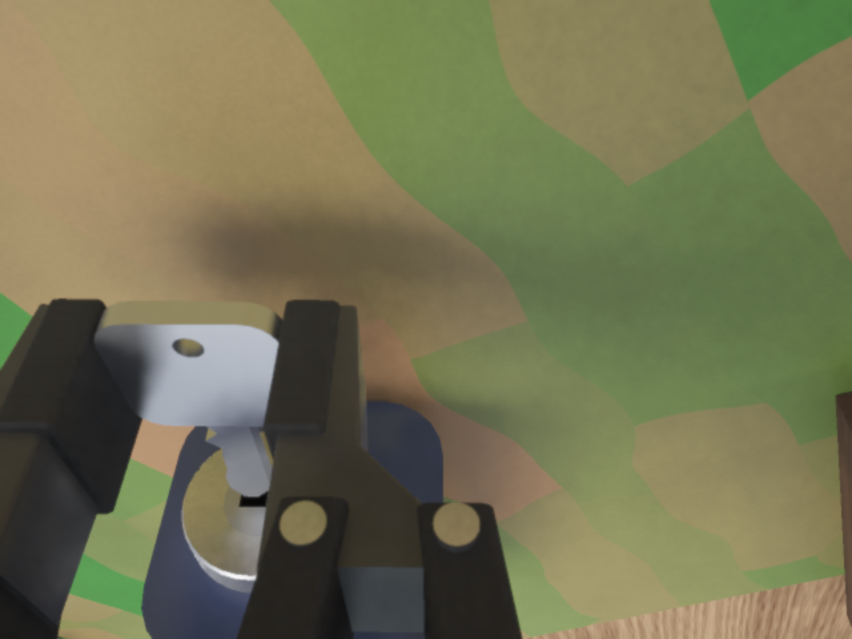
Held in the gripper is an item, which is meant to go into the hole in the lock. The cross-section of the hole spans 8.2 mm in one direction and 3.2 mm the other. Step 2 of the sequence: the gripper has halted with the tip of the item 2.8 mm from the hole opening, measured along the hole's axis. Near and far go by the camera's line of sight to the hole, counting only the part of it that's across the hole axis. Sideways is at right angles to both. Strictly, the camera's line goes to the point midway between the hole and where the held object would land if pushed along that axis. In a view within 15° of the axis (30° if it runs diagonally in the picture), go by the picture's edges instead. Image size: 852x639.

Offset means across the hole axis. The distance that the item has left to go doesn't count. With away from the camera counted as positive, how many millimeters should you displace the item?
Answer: -1 mm

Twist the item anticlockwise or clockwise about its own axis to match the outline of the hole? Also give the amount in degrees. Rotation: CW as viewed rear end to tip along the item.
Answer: 0°

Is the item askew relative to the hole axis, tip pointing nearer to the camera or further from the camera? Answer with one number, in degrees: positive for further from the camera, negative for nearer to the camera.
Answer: +1

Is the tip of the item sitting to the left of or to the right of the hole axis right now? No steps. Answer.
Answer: Left
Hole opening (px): (263, 498)
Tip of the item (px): (252, 488)
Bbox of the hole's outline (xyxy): [238, 490, 288, 507]
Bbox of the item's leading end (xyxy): [244, 481, 260, 496]
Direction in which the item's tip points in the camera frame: [0.00, 0.64, 0.77]
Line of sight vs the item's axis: 29°
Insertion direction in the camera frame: [0.00, 0.66, 0.75]
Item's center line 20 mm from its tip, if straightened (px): (228, 425)
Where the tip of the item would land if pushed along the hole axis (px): (255, 496)
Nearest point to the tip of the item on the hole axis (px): (260, 491)
